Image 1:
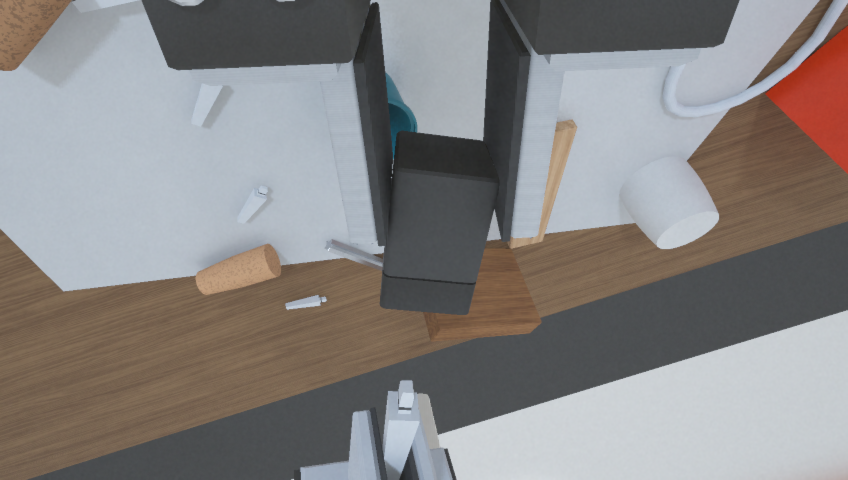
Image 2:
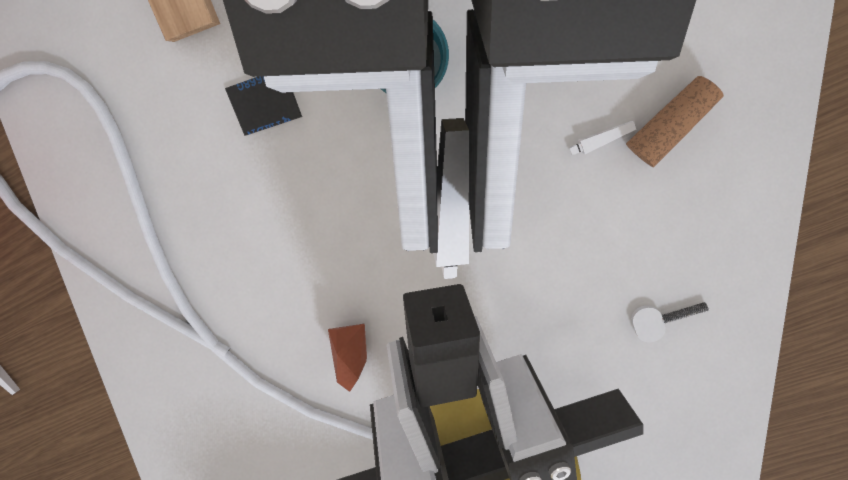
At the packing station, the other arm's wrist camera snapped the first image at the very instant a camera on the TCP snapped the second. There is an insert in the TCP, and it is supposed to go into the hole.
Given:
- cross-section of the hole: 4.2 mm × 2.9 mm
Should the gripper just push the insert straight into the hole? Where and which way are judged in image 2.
No. Swing the insert's rear end 2.2° to the left, pivoting on its tip. Roll it 2.9° anticlockwise, as seen from its rear end. Shift the insert 2 mm to the left and 7 mm away from the viewer. Then slide it straight in.
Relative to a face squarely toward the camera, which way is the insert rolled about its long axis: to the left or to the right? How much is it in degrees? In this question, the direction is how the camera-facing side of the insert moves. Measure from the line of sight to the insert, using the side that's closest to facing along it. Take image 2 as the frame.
11.9° right
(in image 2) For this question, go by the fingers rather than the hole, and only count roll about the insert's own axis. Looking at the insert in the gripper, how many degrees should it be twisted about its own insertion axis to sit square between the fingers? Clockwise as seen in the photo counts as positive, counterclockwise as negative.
8.6°
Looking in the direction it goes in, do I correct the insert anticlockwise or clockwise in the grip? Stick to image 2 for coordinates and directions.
clockwise
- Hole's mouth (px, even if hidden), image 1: (423, 281)
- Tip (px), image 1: (407, 386)
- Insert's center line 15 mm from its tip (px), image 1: (396, 439)
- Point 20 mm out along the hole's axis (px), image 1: (409, 361)
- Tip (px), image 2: (448, 272)
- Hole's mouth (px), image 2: (439, 313)
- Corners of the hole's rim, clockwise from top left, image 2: (431, 307), (443, 305), (448, 319), (435, 321)
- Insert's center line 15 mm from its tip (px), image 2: (451, 208)
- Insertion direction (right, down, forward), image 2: [0.04, 0.77, 0.64]
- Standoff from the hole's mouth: 19 mm
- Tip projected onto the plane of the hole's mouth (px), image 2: (449, 337)
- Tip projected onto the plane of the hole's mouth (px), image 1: (421, 307)
